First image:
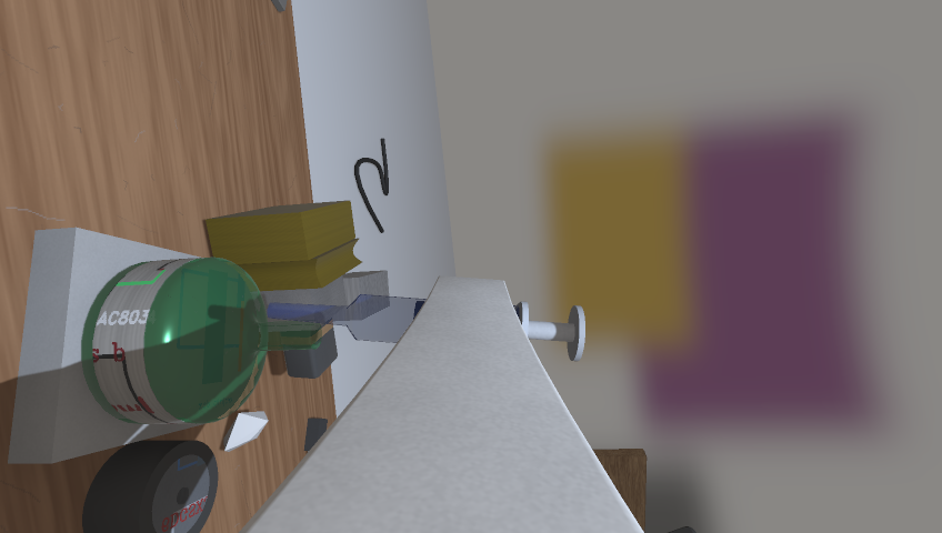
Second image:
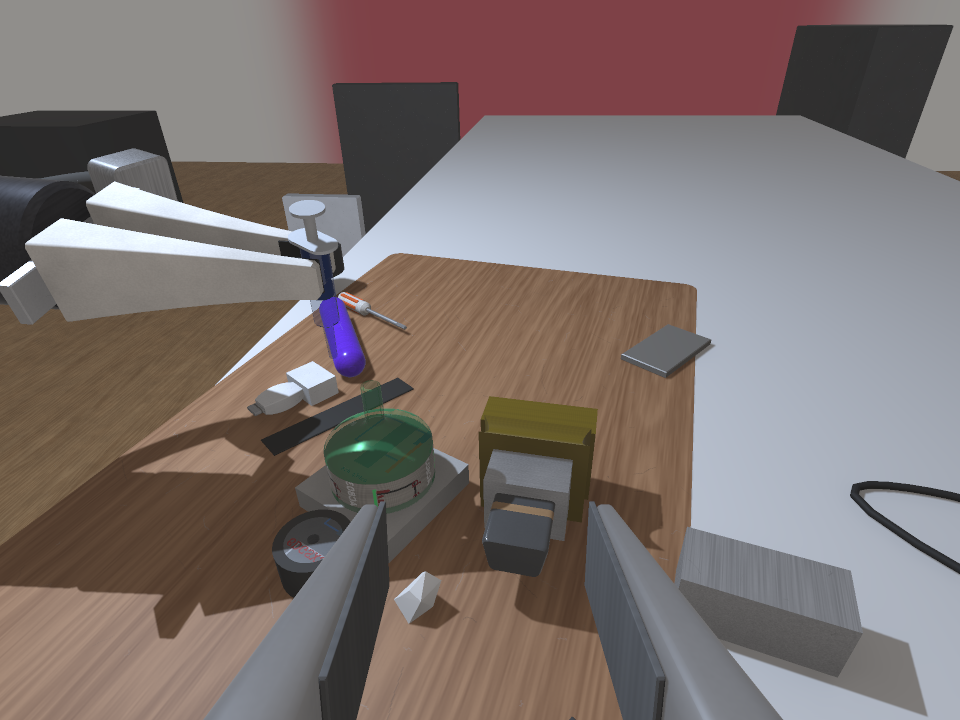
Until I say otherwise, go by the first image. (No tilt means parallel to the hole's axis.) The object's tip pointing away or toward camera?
toward
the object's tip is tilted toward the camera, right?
yes
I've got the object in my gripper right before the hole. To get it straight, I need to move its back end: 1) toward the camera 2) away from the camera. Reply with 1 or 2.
1
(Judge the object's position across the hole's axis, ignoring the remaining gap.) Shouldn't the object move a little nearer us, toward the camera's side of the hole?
No
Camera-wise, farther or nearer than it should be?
Nearer
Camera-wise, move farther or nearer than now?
Farther
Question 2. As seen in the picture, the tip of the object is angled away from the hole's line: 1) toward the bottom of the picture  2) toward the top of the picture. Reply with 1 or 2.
2
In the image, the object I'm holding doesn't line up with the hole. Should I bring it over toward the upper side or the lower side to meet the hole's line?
lower
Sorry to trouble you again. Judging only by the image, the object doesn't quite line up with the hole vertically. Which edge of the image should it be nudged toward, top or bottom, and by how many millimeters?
Bottom, 7.7 mm
